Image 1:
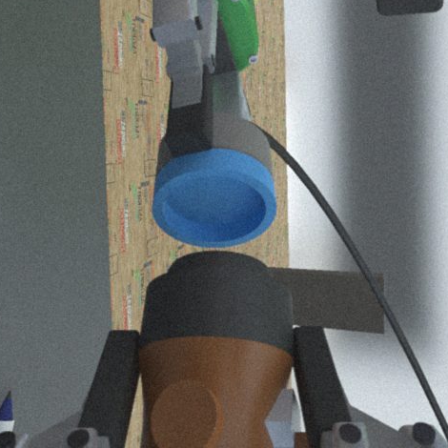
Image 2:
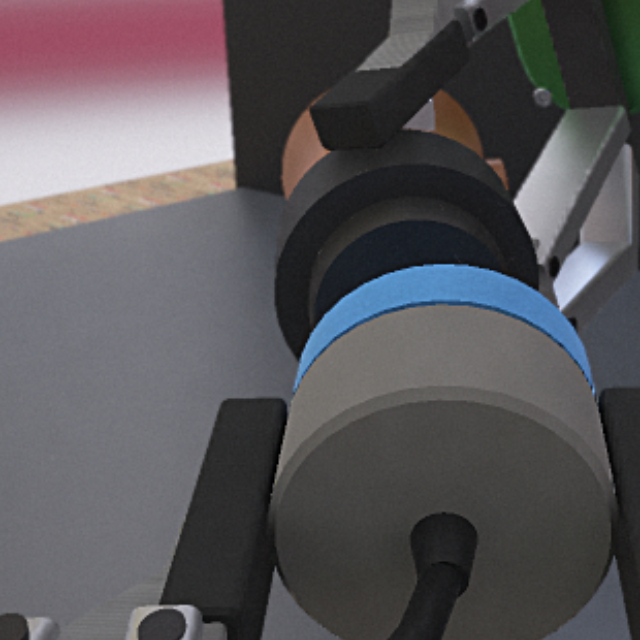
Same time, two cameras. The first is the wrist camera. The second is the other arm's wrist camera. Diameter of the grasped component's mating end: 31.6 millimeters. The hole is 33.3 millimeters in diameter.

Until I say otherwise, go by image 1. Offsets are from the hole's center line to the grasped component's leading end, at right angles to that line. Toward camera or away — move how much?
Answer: 4 mm toward the camera.
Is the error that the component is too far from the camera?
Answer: Yes
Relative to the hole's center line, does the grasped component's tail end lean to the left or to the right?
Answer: Left
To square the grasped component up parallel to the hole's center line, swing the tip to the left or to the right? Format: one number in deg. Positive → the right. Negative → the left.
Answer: -3
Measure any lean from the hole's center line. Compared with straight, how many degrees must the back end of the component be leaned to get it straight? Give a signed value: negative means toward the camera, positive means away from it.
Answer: -9°
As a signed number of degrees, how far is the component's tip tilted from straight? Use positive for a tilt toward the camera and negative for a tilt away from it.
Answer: +9°
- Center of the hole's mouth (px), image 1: (214, 211)
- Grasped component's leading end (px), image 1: (220, 272)
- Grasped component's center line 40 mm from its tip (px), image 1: (212, 420)
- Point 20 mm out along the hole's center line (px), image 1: (214, 265)
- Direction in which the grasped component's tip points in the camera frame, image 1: [0.04, -0.81, 0.59]
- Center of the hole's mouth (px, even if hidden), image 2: (444, 393)
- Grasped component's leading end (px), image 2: (413, 311)
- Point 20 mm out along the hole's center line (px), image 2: (444, 311)
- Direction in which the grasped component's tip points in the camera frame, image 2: [0.15, 0.25, -0.96]
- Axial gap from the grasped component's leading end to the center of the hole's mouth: 20 mm
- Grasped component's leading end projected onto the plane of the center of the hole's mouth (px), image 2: (409, 392)
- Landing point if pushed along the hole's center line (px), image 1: (219, 220)
